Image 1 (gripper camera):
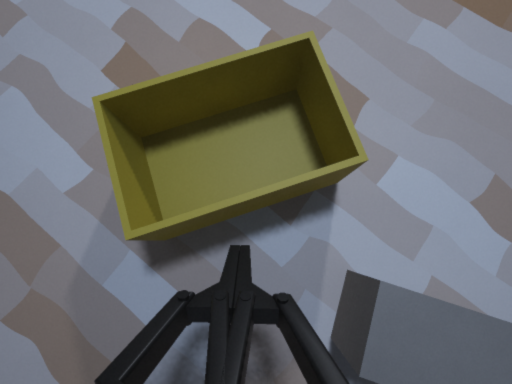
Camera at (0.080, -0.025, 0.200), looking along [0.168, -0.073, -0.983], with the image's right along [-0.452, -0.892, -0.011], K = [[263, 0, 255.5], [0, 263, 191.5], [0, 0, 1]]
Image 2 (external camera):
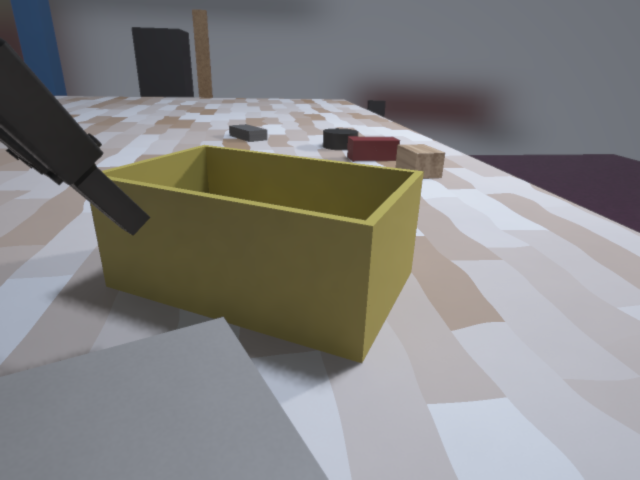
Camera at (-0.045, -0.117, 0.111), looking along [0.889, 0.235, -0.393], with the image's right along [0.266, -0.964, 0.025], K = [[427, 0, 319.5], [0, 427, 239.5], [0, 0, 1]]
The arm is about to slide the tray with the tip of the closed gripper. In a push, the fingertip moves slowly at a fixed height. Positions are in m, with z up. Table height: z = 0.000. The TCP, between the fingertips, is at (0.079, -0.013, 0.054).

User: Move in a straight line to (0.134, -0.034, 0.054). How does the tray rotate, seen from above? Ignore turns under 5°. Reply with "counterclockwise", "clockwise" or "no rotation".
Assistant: no rotation

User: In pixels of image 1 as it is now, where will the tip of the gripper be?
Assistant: (230, 149)

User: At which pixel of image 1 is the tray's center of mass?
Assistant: (232, 149)

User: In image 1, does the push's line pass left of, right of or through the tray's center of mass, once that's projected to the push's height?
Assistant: Through it

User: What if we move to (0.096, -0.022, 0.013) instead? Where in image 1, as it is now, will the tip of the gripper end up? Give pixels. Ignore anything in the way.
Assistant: (245, 222)

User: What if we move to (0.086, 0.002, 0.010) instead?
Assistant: (221, 250)

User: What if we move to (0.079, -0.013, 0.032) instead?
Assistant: (242, 250)
